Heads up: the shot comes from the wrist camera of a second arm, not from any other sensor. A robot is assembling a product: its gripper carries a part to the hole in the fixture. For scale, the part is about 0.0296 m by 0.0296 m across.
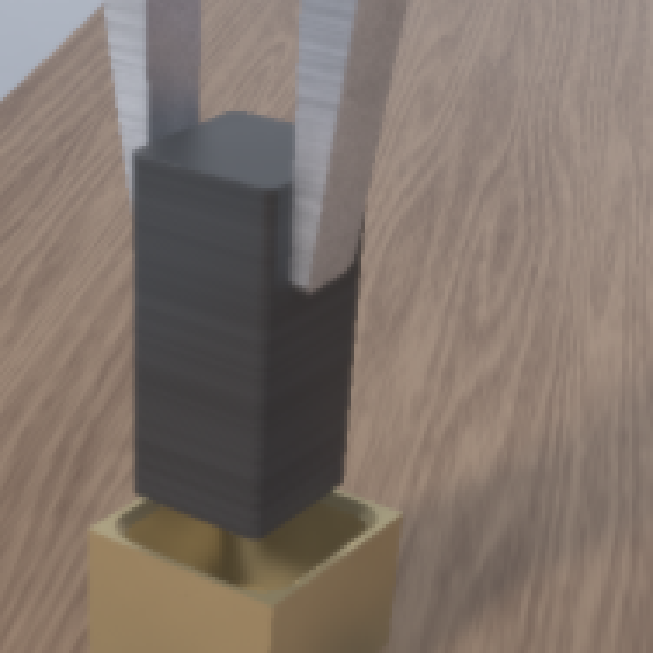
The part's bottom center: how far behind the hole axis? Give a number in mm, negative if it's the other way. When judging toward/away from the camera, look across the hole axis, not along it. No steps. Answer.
1
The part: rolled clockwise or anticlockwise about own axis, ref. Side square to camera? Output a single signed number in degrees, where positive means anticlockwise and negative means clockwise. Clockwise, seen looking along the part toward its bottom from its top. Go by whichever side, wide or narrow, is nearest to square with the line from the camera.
-35
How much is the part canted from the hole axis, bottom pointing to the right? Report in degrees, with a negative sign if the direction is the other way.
0
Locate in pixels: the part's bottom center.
(239, 486)
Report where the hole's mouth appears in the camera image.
(246, 521)
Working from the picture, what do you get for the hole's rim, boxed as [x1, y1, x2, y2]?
[113, 458, 377, 592]
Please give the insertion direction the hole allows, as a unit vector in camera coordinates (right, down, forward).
[0.01, 0.81, 0.58]
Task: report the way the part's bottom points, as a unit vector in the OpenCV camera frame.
[0.01, 0.81, 0.58]
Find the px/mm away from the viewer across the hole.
2.6
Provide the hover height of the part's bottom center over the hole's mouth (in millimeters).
7
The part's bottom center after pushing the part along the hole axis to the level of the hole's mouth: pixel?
(237, 518)
